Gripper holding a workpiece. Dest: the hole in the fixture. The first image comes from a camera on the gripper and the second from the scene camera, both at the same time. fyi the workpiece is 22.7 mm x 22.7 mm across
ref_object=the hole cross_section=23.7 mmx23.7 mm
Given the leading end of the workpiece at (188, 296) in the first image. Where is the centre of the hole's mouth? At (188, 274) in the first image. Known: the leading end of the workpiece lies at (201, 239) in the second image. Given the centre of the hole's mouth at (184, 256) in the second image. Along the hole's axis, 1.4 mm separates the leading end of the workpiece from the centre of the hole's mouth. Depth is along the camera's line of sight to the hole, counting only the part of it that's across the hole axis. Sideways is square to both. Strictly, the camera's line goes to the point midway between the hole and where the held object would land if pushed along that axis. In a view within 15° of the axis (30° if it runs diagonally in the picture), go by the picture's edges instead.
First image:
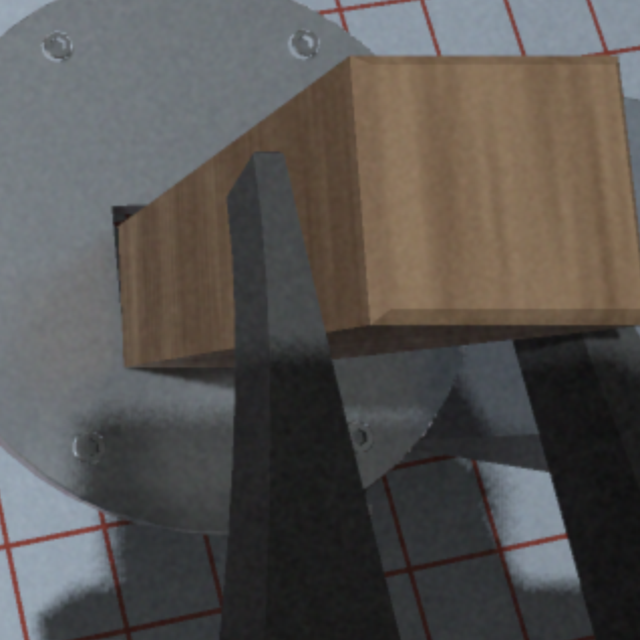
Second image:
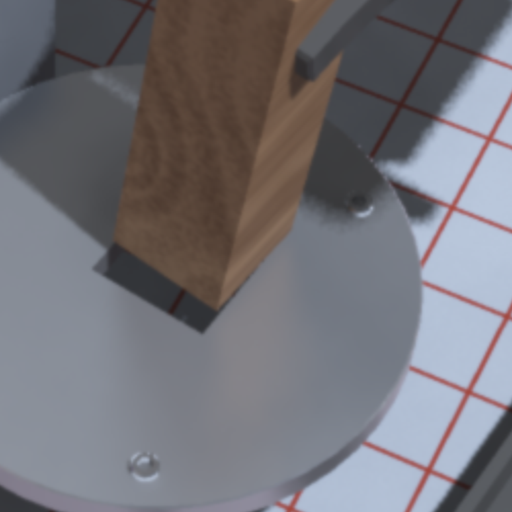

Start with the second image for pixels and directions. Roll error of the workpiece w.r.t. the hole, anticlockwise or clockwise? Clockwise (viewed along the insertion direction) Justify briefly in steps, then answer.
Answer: Across its tip, its midline runs from (155, 208) to (247, 270)
Matched to the hole, that would run from (154, 210) to (248, 269)
So it's rolled about 2° clockwise
=> clockwise
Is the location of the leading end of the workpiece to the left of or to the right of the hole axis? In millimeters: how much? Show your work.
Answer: Tip at (201, 239), hole at (184, 256)
Gap along the axis ≈ 1.4 mm
Pushed straight in, it lands at (201, 244)
Its miss has a component of 15.5 px to the right
Scale that way ≈ 5.65 px/mm
Offset = 15.5 / 5.65 = 2.7 mm
=> 2.7 mm right
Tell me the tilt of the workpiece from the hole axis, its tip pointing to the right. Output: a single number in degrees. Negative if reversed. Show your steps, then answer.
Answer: Tip at (201, 239)
50 mm back along its center line: (244, 59)
If it were straight, that would be at (216, 58)
The difference has a component of 27.8 px to the right
At about 6.25 px/mm, that's 27.8 / 6.25 = 4.4 mm
Its rear end leans asin(4.4 / 50) = 5° that way, so its tip points to the left
=> -5
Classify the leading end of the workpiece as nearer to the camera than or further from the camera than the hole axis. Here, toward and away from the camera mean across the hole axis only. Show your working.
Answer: The second image: tip at (201, 239), hole at (184, 256)
The first image: tip at (188, 296), hole at (188, 274)
Let g be the gap along the axis, d the offset away from the second image's camera, and s the offset to the right in the second image
s ≈ 2.7 mm
In the second image it looks 3.3 mm out along the axis: 0.58 g + 0.82 d = 3.3
In the first image it looks 3.3 mm across the axis (down is positive): 0.99 d + 0.12 s = 3.3
Solving: g = 1.4 mm, d = 3.0 mm
=> further
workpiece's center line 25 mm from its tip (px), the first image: (244, 276)
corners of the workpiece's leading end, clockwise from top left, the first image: (124, 234), (247, 234), (255, 359), (128, 359)
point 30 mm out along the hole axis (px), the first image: (270, 233)
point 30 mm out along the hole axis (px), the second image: (192, 153)
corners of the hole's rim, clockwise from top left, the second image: (167, 181), (277, 244), (202, 334), (91, 269)
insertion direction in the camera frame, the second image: [0.03, 0.54, 0.84]
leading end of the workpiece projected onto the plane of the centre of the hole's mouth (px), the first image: (185, 298)
